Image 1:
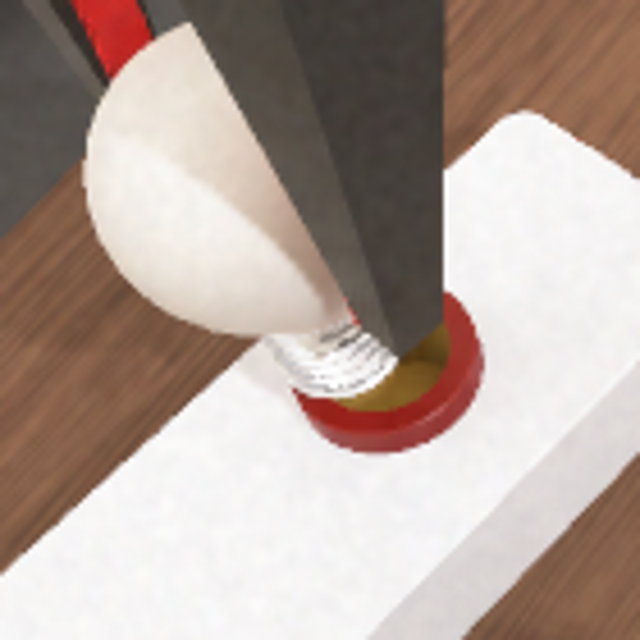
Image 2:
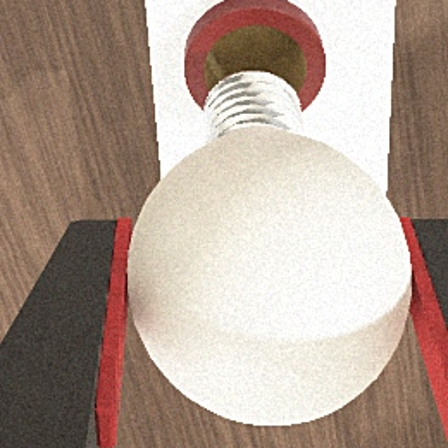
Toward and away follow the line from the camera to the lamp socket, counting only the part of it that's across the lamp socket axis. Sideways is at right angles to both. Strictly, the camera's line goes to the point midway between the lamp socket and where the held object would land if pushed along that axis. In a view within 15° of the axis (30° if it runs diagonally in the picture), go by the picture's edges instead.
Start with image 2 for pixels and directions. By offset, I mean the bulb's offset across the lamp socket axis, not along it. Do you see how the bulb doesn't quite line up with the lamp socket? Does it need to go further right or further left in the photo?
It needs to go further right.
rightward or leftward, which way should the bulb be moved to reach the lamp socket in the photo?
rightward
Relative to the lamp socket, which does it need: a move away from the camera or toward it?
toward
